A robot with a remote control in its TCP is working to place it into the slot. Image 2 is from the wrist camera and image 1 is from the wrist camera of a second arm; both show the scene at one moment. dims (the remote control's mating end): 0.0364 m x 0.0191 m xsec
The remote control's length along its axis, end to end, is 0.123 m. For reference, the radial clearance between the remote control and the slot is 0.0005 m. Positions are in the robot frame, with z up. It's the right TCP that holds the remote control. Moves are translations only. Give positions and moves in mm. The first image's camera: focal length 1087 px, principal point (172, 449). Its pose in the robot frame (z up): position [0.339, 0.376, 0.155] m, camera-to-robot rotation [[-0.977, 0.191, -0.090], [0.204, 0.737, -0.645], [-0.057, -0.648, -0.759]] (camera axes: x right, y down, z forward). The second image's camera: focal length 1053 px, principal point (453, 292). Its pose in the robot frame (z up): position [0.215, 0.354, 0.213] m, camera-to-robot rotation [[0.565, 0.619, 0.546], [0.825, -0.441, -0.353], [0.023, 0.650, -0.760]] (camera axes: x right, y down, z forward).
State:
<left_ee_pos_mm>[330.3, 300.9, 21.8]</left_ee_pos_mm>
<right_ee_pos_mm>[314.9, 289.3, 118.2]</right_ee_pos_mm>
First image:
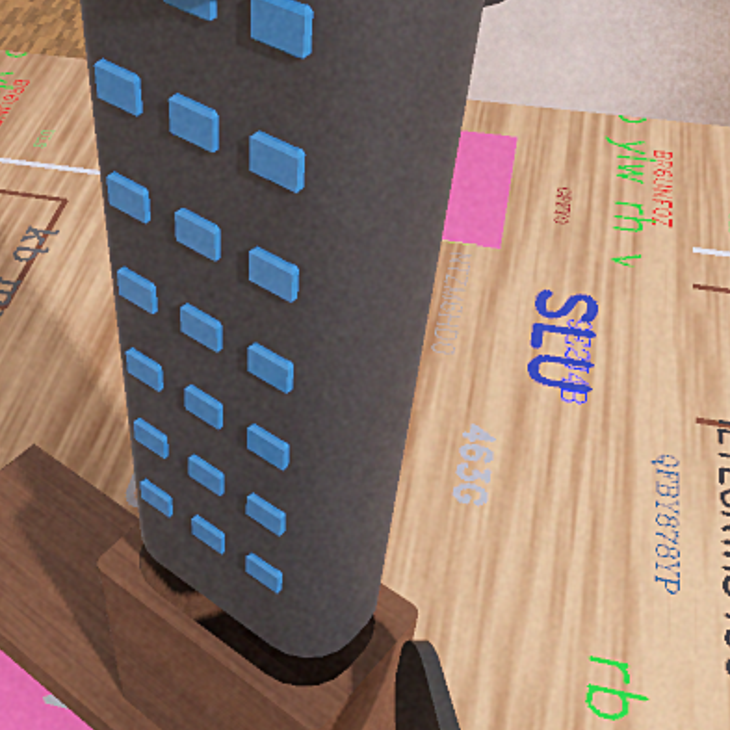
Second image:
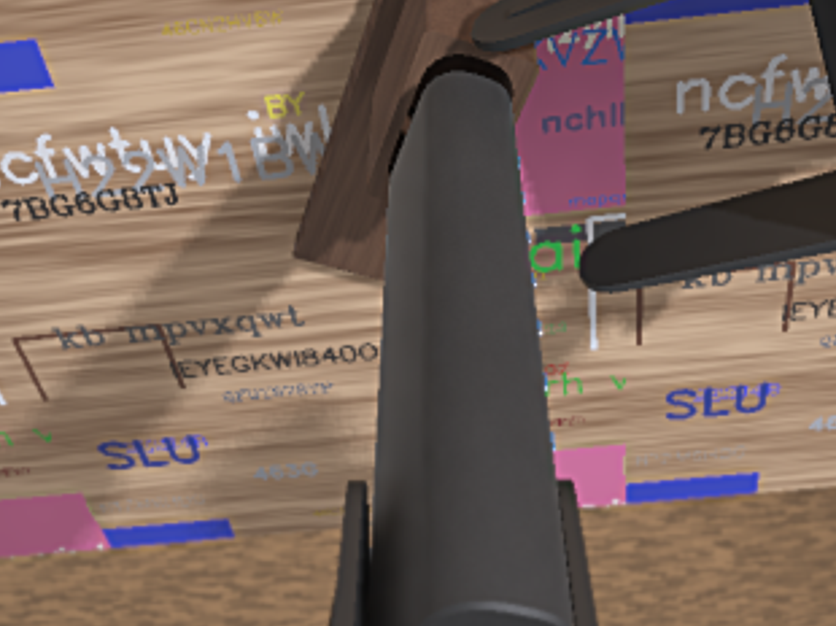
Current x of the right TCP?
314.9 mm
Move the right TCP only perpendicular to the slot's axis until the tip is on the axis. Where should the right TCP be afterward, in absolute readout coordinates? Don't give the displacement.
[315.3, 289.3, 118.2]
